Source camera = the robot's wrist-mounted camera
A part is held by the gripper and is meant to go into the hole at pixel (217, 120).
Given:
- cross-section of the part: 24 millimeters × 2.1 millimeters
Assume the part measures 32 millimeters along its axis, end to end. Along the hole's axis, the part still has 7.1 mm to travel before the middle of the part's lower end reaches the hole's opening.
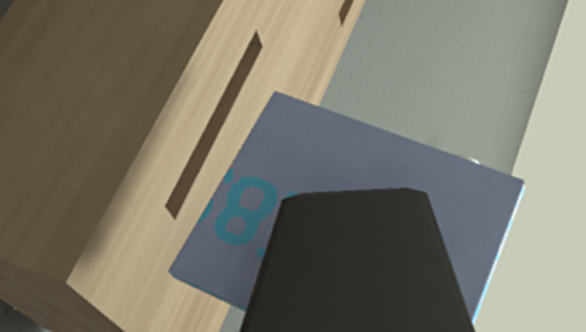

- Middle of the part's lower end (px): (226, 178)
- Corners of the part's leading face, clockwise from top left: (273, 90), (277, 98), (172, 277), (166, 271)
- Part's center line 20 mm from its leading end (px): (381, 242)
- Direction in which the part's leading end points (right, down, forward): [-0.90, -0.26, 0.35]
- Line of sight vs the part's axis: 65°
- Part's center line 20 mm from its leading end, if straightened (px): (388, 230)
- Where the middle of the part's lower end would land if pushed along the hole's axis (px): (172, 161)
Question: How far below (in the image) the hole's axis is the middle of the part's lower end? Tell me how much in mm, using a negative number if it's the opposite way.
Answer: 6.4
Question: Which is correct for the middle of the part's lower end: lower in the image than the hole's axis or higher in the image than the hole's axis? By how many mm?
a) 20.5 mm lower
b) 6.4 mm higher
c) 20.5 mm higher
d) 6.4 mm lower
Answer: d
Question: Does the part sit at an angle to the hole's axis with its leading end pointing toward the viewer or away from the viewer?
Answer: Away
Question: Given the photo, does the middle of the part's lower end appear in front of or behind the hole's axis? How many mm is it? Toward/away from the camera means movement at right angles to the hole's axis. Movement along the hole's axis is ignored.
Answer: 8.4 mm in front
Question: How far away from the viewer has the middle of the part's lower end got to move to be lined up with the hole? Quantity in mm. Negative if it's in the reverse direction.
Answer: 8.4
